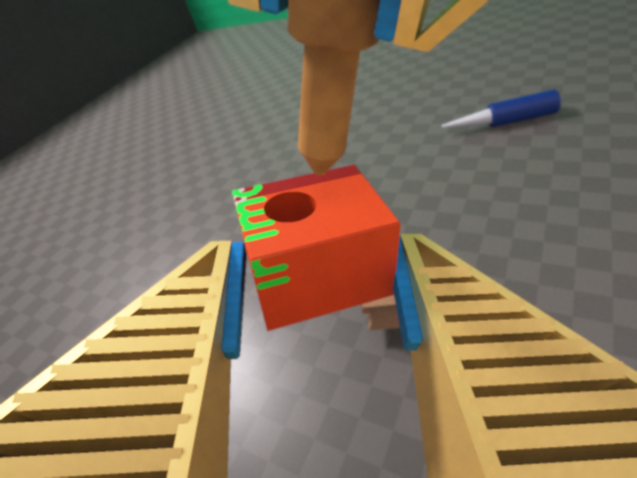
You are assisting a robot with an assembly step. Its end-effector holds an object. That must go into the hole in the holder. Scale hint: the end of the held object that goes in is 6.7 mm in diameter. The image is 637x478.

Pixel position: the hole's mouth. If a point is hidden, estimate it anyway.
(290, 206)
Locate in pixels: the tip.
(319, 172)
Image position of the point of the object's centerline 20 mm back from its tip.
(334, 21)
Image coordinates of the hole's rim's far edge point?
(289, 191)
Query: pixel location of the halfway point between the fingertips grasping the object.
(330, 22)
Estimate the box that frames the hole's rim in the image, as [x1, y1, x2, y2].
[263, 191, 316, 222]
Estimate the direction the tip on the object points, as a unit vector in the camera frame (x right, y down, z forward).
[-0.09, 0.74, 0.66]
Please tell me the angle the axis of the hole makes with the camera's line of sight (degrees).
55°
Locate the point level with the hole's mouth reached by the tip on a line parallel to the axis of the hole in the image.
(322, 211)
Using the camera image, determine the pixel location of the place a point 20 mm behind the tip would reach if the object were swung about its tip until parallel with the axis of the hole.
(308, 20)
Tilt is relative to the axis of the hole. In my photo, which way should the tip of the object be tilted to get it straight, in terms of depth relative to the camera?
Toward the camera
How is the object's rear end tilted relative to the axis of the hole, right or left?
right
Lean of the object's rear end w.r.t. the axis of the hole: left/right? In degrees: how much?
right, 8°
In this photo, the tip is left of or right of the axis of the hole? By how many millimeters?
right, 5.0 mm
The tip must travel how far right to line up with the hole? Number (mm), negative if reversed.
-5.0
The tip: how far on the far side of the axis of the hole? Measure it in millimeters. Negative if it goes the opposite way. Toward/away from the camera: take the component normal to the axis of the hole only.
-2.2
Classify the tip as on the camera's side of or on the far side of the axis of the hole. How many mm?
camera's side, 2.2 mm
